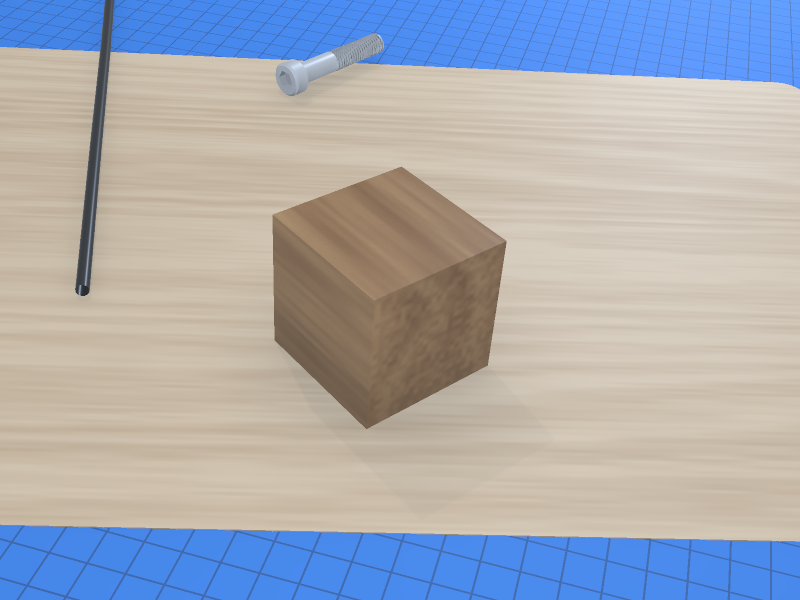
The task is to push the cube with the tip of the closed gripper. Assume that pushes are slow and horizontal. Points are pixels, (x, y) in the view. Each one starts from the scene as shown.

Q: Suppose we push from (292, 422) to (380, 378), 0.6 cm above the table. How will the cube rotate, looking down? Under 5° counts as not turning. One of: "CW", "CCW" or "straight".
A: CCW

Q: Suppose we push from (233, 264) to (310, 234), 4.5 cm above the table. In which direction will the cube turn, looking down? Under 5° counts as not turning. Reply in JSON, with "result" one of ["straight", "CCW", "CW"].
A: {"result": "CW"}

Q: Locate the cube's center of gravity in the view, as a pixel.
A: (384, 293)

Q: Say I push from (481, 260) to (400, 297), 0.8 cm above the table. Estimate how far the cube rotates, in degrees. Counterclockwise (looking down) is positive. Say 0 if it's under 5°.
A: 14

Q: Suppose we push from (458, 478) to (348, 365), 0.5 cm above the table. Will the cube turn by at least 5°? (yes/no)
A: yes

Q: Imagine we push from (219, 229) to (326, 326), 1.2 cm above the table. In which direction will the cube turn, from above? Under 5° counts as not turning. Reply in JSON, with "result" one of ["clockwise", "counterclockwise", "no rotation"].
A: {"result": "counterclockwise"}

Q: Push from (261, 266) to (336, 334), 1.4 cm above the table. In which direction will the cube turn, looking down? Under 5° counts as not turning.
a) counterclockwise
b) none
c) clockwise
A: a
